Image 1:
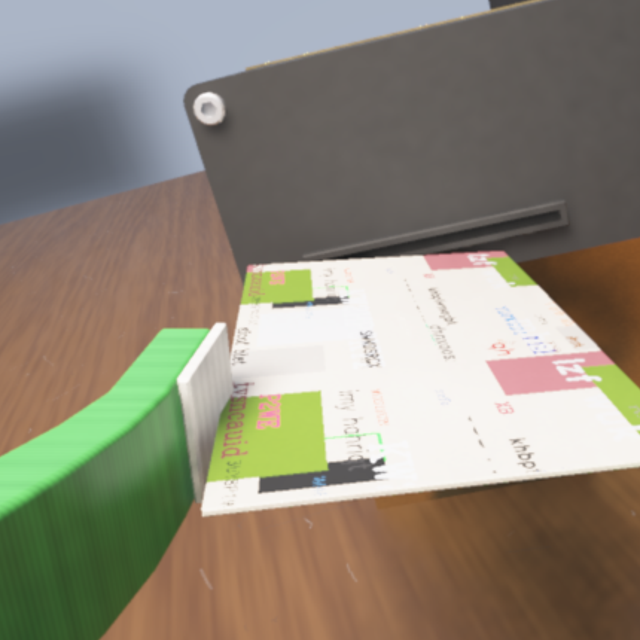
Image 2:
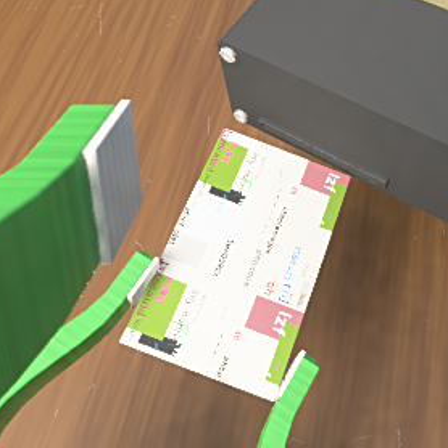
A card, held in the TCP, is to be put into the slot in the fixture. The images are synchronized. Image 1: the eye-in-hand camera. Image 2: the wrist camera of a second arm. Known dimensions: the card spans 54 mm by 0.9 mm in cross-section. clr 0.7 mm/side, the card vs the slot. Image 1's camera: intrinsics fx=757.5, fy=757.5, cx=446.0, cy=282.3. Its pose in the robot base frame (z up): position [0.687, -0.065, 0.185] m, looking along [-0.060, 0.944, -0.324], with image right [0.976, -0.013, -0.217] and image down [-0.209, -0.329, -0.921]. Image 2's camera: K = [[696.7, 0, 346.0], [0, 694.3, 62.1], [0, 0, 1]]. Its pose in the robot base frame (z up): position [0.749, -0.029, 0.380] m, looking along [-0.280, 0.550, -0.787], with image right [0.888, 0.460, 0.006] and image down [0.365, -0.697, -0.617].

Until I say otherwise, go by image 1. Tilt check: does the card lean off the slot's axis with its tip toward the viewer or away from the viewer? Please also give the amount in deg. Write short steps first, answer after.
Tip at [379, 260]
50 mm back along its center line: [415, 351]
If it were straight, that would be at [346, 362]
The difference has a component of 22.0 px toward the viewer
At about 6.04 px/mm, that's 22.0 / 6.04 = 3.6 mm
Its tail end leans asin(3.6 / 50) = 4° that way, so its tip points away from the viewer
Final answer: 4° away

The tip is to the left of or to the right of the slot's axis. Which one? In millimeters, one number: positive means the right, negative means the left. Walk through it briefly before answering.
Tip at [379, 260], slot at [434, 241]
Gap along the axis ≈ 5.6 mm
Pushed straight in, it lands at [382, 252]
Its miss has a component of 48.9 px to the left
Scale that way ≈ 4.59 px/mm
Offset = 48.9 / 4.59 = 10.7 mm
Final answer: -10.7

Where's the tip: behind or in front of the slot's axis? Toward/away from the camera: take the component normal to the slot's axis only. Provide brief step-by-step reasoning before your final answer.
Image 1: tip at [379, 260], slot at [434, 241]
Image 2: tip at [287, 152], slot at [320, 154]
Let g be the gap along the axis, d the offset away from image 1's camera, and s the offset to the right in image 1
s ≈ -10.6 mm
In image 1 it looks 5.2 mm out along the axis: 0.29 g + 0.95 d + 0.11 s = 5.2
In image 2 it looks 6.6 mm out along the axis: 0.9 g + 0.42 d + 0.06 s = 6.6
Solving: g = 5.7 mm, d = 5.0 mm
Final answer: behind

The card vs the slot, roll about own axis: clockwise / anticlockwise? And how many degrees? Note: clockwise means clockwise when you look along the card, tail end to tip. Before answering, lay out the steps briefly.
Across its tip, its midline runs from [255, 267] to [496, 253]
Matched to the slot, that would run from [260, 292] to [494, 228]
So it's rolled about 12° clockwise
Final answer: 12° clockwise

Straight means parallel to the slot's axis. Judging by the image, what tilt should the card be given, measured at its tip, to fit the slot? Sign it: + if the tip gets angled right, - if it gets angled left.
11°

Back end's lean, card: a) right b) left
a

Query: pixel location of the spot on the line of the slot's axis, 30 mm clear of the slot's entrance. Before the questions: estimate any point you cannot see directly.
[429, 288]

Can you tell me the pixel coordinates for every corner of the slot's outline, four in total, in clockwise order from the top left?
[310, 261], [559, 209], [561, 220], [313, 271]

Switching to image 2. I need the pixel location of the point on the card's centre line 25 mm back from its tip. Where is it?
[264, 207]

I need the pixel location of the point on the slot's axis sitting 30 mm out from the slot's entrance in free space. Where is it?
[279, 214]

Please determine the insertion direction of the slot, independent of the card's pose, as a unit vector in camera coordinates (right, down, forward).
[0.49, -0.69, 0.54]

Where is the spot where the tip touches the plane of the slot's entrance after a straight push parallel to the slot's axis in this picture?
[294, 141]
